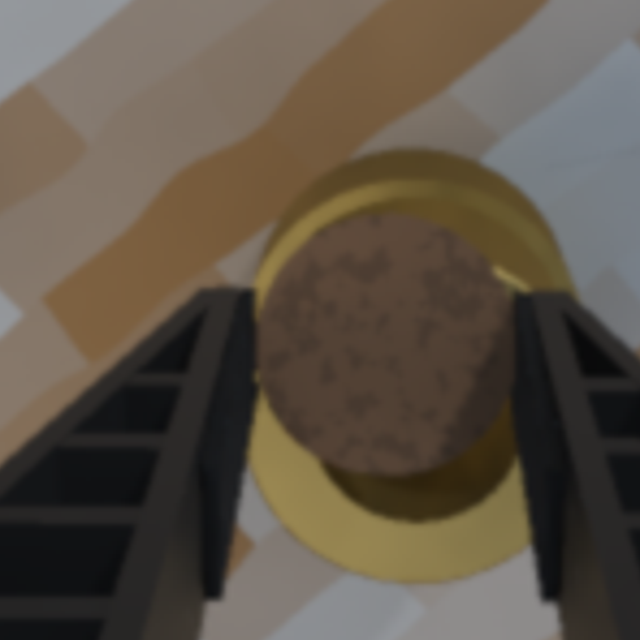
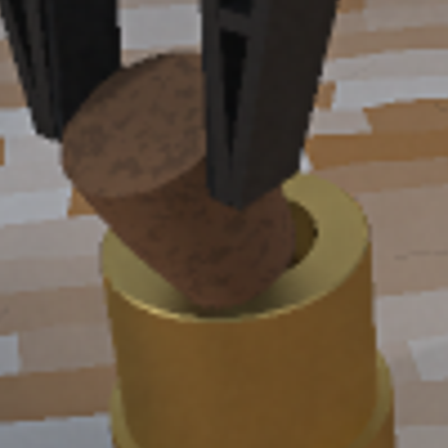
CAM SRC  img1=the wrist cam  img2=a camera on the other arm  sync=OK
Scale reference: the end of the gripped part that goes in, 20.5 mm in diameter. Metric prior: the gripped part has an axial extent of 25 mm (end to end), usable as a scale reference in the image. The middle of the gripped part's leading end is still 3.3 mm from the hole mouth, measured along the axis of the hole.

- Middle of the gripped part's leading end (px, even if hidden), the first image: (359, 369)
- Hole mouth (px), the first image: (417, 422)
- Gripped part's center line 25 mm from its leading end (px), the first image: (388, 342)
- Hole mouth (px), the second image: (235, 236)
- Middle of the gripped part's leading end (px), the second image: (236, 254)
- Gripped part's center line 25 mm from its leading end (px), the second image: (147, 122)
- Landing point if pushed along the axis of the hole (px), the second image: (238, 275)
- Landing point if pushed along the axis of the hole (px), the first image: (360, 359)

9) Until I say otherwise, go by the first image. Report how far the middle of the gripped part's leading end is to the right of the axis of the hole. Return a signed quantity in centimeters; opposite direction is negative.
-0.56

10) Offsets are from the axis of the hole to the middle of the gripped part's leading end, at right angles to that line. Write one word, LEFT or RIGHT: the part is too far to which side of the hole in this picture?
LEFT

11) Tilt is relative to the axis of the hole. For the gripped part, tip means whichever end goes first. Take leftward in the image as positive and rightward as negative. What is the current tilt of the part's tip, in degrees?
6°

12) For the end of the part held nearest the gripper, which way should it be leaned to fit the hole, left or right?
left

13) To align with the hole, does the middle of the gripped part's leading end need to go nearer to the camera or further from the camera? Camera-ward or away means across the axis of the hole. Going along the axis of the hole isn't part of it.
Further

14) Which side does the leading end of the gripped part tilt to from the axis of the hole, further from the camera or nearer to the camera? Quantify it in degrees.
Further, 22°

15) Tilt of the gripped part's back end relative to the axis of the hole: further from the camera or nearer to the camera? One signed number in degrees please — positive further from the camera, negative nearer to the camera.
-22

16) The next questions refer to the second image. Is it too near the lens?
Yes

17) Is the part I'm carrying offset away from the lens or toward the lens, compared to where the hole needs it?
It's offset toward the lens.
